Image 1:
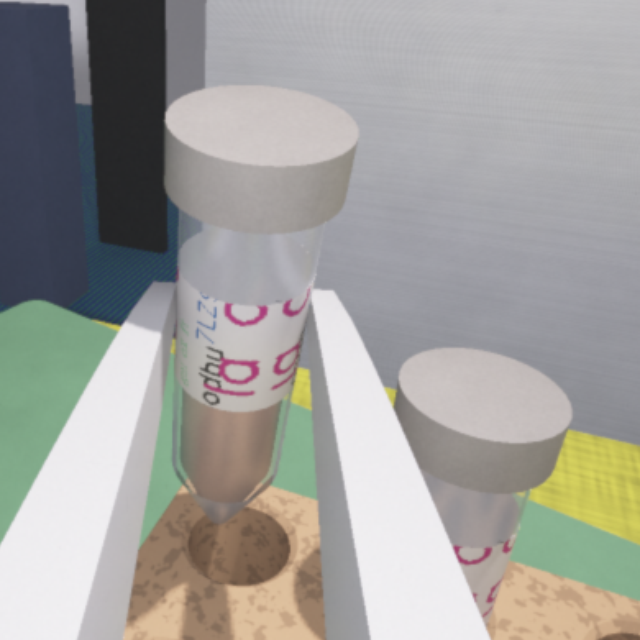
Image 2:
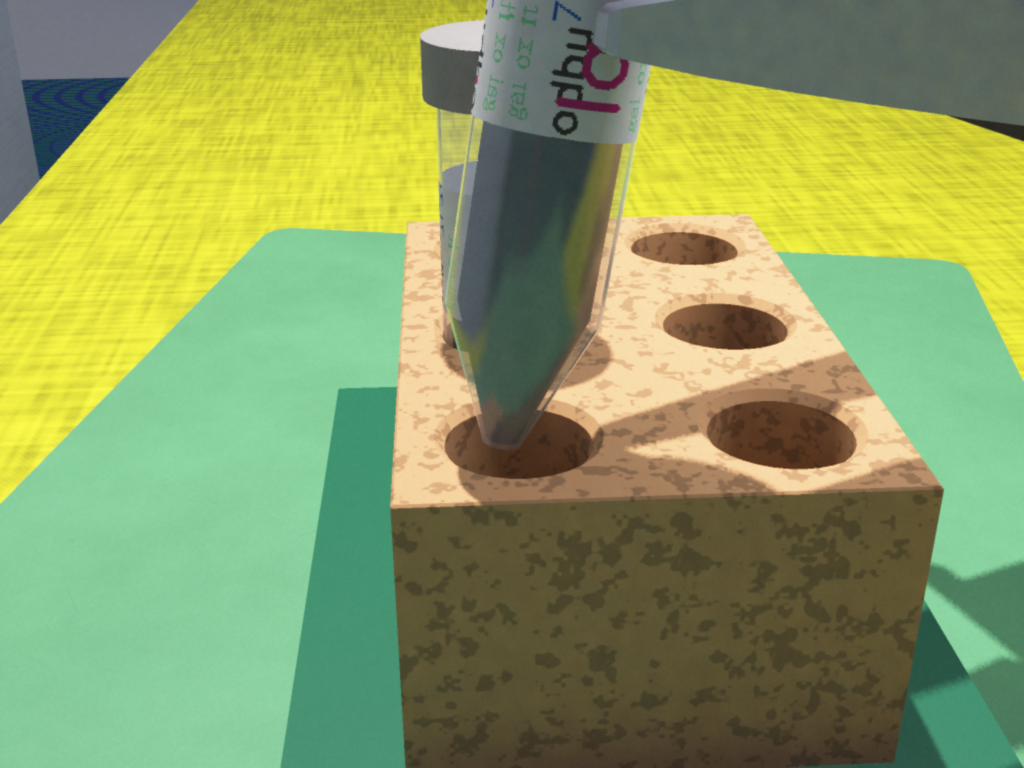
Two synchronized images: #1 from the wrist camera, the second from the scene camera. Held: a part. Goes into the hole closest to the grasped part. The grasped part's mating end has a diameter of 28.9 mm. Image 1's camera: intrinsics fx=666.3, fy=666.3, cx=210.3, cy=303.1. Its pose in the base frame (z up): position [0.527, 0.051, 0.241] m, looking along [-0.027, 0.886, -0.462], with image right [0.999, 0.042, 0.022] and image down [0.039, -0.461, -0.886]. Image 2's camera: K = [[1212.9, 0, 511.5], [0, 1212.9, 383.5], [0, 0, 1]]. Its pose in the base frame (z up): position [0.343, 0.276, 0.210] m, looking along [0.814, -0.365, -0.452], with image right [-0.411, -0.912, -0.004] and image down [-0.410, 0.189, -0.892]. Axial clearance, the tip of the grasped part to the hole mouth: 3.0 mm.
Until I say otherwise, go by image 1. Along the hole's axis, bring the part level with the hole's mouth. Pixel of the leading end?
[218, 520]
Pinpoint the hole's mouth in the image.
[239, 538]
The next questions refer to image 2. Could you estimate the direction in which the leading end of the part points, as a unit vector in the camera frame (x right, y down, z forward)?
[-0.15, 0.93, 0.34]
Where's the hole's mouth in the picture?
[518, 434]
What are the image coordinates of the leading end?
[501, 441]
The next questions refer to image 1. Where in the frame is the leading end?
[219, 513]
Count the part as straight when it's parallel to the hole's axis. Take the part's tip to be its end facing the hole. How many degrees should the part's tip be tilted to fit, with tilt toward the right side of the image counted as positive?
3°
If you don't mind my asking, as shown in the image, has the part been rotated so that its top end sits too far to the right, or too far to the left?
Its top end sits 3° too far to the right.
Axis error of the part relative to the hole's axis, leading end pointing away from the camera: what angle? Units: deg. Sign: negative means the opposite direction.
+11
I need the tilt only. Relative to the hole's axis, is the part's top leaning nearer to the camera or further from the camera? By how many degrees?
11° nearer
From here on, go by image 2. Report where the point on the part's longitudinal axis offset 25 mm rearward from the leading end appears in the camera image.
[522, 317]
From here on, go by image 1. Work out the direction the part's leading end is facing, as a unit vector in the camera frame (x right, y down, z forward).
[-0.06, 0.78, 0.63]
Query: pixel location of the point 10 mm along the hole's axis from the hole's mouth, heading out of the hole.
[240, 512]
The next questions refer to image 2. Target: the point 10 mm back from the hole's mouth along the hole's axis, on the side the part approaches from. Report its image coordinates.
[518, 389]
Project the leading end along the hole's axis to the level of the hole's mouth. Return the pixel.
[501, 455]
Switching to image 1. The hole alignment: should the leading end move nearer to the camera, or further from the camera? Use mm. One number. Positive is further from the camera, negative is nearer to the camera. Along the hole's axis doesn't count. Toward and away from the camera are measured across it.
-6.2
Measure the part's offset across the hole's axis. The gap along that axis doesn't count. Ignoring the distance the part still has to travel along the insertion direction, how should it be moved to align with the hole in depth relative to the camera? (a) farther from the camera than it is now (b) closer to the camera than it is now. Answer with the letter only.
b
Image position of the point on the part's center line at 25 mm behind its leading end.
[225, 459]
